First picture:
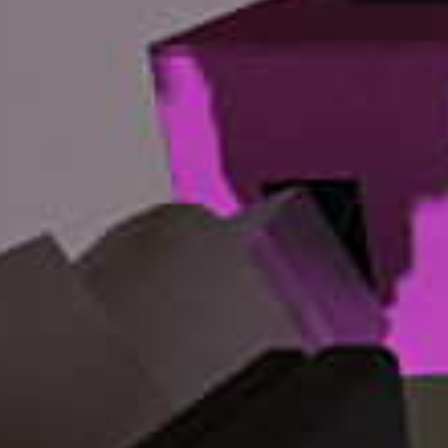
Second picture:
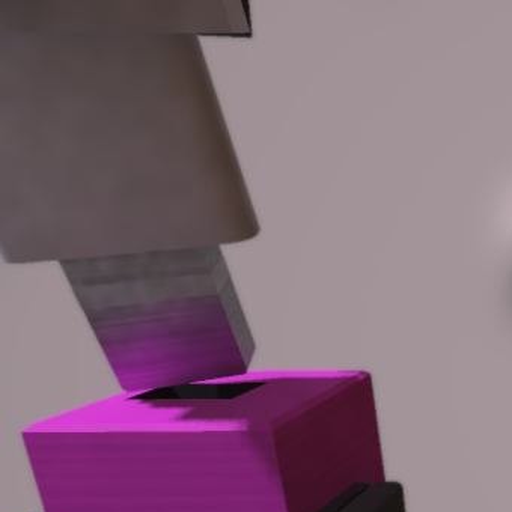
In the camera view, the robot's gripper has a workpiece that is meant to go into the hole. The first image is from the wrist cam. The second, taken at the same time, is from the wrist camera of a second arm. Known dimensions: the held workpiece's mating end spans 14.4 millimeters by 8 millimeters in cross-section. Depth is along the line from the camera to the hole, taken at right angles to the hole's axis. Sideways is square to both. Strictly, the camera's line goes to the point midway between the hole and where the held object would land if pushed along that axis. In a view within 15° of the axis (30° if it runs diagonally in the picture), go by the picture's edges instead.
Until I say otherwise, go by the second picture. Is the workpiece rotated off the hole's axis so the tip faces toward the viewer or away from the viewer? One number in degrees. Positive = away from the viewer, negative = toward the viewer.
11
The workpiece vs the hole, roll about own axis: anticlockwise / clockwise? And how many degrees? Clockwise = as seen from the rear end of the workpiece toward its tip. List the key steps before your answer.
Across its tip, its midline runs from (136, 379) to (250, 362)
Matched to the hole, that would run from (146, 371) to (243, 370)
So it's rolled about 21° anticlockwise
So: anticlockwise, 21°
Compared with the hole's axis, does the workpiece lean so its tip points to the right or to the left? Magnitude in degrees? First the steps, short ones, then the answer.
Tip at (195, 370)
30 mm back along its center line: (102, 151)
If it were straight, that would be at (147, 148)
The difference has a component of 45.3 px to the left
At about 10.51 px/mm, that's 45.3 / 10.51 = 4.3 mm
Its rear end leans asin(4.3 / 30) = 8° that way, so its tip points to the right
So: right, 8°
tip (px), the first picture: (304, 273)
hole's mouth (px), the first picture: (321, 260)
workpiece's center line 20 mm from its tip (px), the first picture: (236, 370)
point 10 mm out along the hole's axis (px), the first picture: (260, 305)
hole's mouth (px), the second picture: (199, 390)
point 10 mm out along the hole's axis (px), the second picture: (184, 322)
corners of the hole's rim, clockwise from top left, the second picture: (123, 399), (169, 383), (268, 382), (231, 398)
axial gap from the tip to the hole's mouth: 3.0 mm
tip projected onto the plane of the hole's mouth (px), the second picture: (199, 390)
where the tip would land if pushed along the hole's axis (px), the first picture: (321, 260)
